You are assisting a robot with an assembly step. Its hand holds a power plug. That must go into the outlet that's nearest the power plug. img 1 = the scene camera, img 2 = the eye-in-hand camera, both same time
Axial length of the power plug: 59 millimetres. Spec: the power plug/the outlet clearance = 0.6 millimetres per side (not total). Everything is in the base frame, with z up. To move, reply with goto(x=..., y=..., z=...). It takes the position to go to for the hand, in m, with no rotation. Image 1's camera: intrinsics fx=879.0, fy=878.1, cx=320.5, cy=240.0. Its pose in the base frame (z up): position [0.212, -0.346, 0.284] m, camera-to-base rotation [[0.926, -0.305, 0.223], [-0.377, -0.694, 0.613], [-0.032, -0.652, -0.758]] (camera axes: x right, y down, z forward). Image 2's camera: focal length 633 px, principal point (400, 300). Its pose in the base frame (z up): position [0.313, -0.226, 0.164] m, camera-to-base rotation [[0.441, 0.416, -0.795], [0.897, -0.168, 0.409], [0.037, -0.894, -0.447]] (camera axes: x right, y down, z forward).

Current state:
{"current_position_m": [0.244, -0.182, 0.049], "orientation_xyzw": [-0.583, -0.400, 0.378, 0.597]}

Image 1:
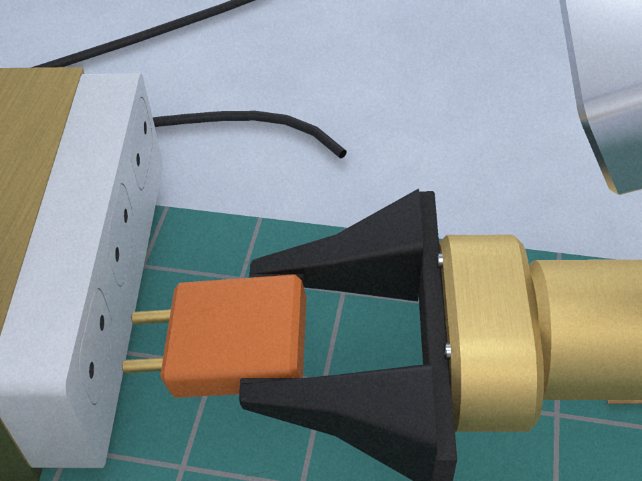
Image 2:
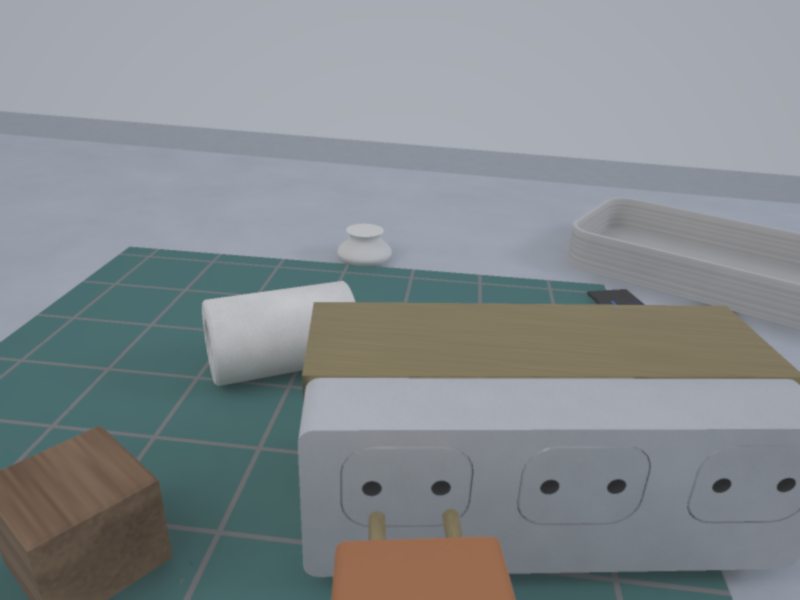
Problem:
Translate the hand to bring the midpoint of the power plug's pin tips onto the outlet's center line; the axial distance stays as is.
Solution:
goto(x=0.244, y=-0.183, z=0.048)
